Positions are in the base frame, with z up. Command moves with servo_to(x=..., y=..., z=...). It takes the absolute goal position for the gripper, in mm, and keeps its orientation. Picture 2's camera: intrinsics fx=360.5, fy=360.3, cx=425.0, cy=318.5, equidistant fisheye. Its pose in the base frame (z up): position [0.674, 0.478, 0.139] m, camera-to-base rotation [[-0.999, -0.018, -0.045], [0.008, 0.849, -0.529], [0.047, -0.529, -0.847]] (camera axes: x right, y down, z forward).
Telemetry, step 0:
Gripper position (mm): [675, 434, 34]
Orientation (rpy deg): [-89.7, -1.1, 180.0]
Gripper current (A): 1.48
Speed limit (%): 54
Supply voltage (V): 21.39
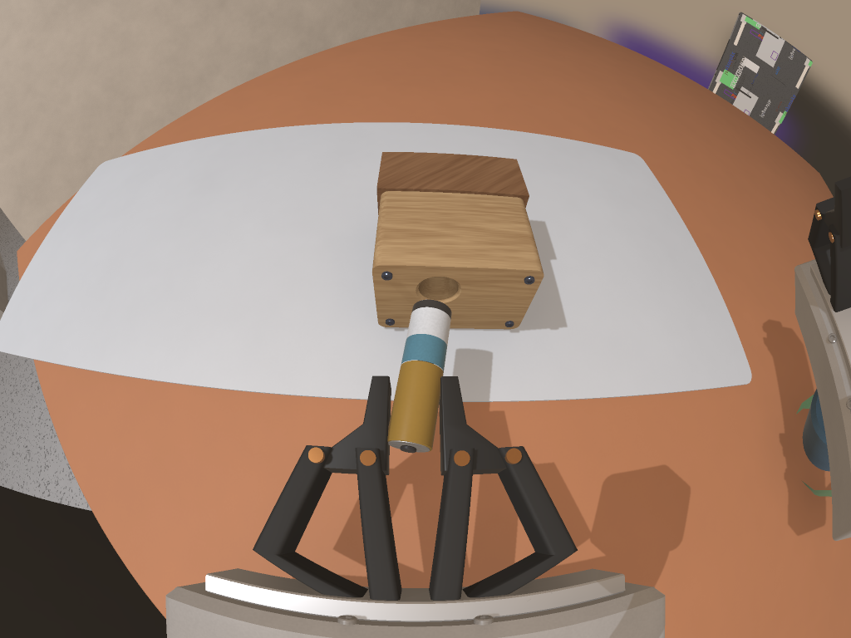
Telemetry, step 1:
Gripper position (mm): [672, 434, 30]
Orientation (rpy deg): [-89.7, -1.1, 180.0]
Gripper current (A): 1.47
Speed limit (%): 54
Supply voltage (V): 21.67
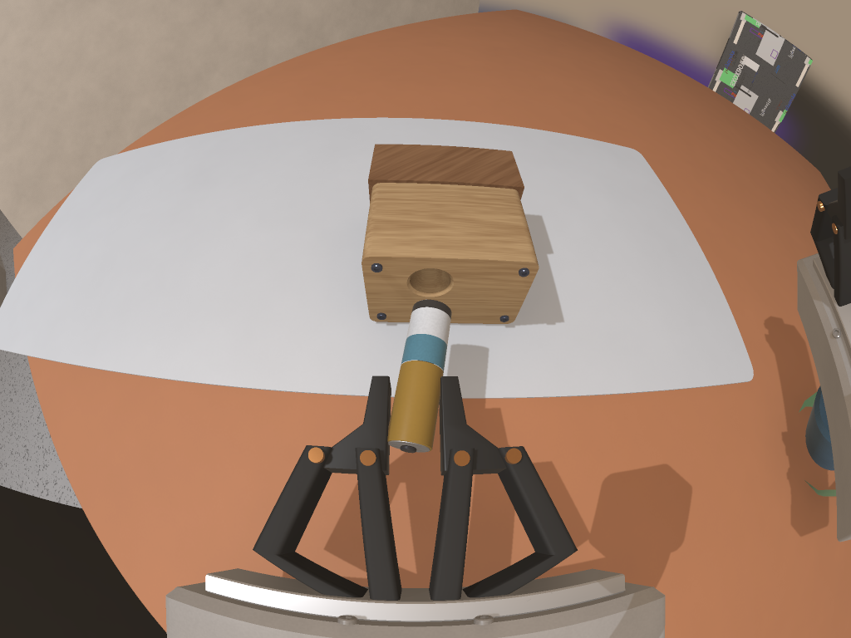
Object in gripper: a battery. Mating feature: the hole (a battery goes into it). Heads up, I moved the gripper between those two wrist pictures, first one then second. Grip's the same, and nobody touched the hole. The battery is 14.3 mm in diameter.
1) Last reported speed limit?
54%
